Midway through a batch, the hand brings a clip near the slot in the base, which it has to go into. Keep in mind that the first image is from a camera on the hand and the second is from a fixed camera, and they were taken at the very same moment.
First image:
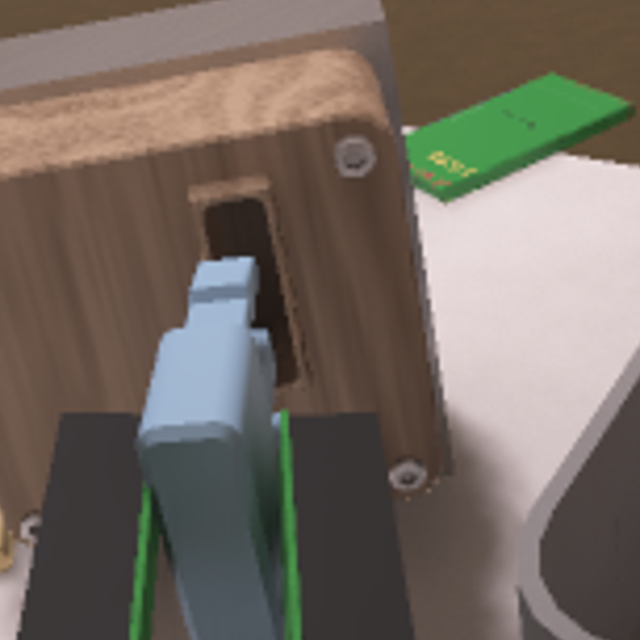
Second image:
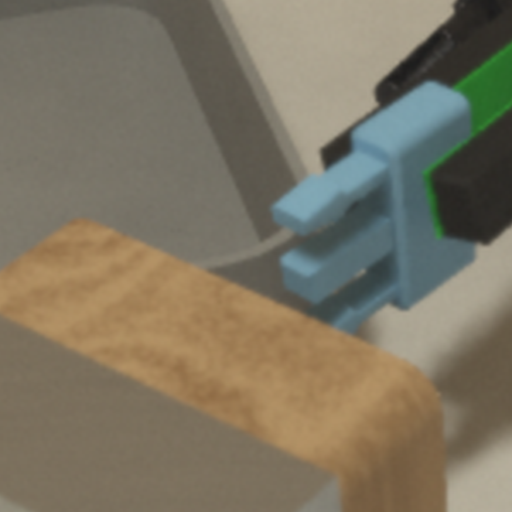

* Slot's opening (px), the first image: (252, 298)
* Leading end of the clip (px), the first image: (244, 350)
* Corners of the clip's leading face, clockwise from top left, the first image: (197, 262), (254, 255), (289, 430), (236, 436)
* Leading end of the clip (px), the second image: (296, 282)
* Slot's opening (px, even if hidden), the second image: (217, 367)
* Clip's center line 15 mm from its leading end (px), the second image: (364, 235)
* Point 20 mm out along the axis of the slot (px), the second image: (304, 296)
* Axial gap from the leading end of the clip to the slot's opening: 18.2 mm
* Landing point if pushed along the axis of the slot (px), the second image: (216, 346)
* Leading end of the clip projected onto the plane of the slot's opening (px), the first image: (244, 273)
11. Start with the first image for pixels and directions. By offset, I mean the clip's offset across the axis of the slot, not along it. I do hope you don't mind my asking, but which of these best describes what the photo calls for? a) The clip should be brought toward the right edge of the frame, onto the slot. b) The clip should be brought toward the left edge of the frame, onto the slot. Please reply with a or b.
a
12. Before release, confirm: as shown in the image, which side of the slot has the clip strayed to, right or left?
Left
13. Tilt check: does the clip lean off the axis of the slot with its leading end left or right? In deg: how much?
4° right
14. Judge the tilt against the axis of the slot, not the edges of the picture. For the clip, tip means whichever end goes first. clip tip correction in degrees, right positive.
-4
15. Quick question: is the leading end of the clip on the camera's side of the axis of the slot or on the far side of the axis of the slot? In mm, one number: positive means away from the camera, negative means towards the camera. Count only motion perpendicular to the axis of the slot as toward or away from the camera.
-3.7
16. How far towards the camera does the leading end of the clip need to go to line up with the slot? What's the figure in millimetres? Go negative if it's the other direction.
-3.7
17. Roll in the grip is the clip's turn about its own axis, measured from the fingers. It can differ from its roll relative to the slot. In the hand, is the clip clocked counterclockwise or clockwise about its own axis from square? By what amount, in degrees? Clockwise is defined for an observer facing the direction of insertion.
10° counterclockwise
